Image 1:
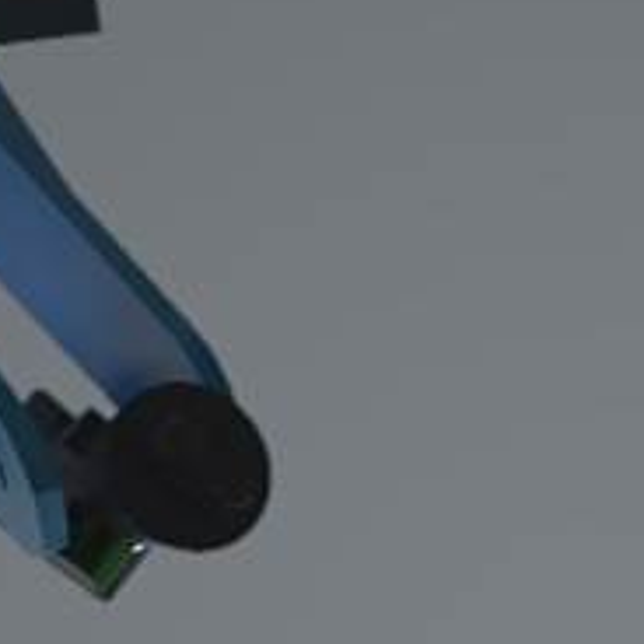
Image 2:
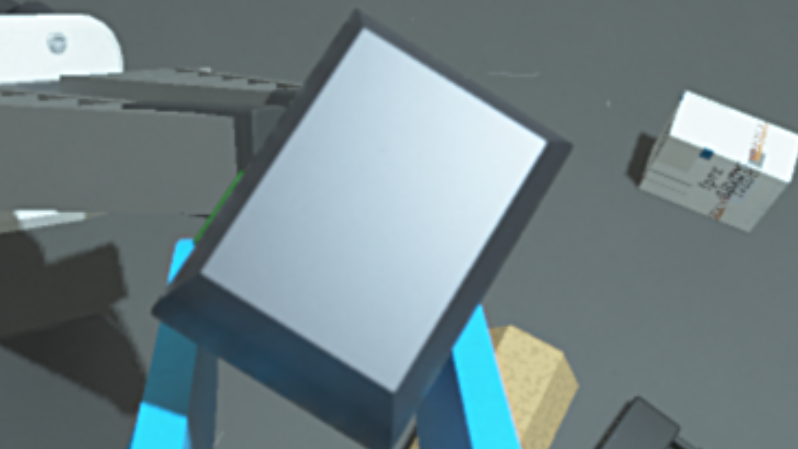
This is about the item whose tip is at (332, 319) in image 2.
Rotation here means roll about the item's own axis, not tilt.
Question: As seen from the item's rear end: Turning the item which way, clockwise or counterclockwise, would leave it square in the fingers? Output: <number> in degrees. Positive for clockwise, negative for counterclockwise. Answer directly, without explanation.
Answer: -32

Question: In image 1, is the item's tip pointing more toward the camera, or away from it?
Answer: toward

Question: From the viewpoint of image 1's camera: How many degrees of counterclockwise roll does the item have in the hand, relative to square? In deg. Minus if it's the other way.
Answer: 32
